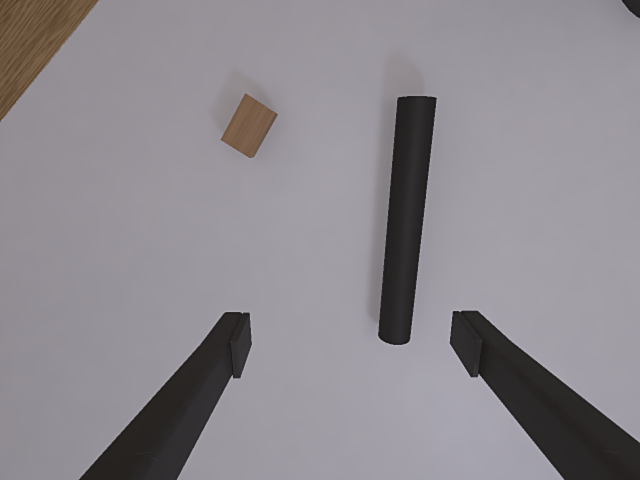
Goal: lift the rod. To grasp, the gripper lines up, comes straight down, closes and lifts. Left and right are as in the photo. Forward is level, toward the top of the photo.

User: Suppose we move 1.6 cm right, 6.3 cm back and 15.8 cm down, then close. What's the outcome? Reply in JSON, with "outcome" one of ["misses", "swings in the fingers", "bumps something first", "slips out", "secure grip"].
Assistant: {"outcome": "bumps something first"}
